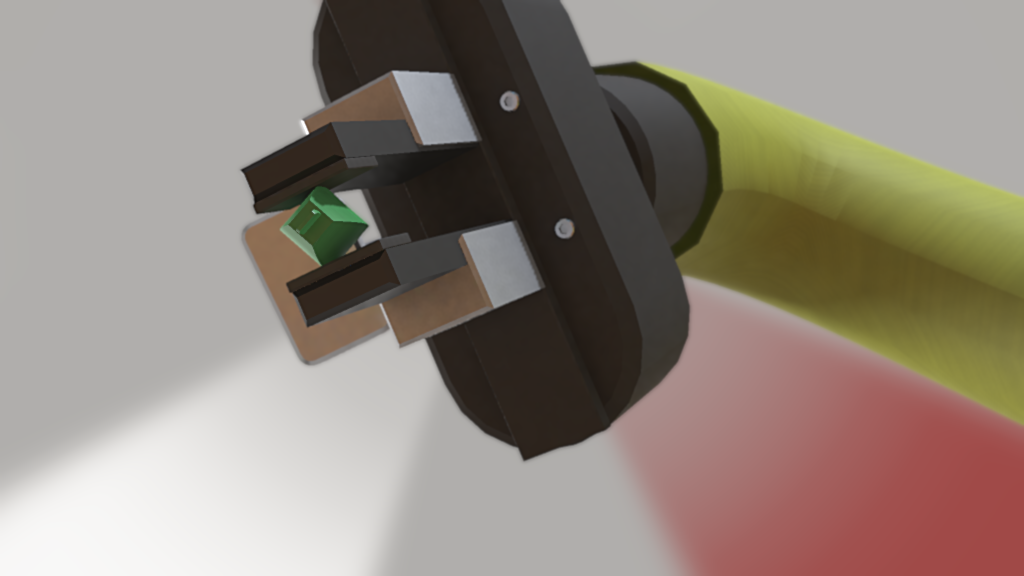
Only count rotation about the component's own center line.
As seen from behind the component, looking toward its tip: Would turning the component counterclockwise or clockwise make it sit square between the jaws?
counterclockwise
